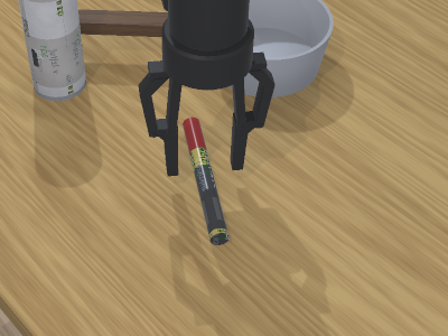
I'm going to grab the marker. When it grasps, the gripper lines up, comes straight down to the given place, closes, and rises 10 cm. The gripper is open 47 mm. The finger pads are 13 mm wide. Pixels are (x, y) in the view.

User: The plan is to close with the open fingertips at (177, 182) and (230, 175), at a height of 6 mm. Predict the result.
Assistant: It's held firmly, and lifts cleanly.
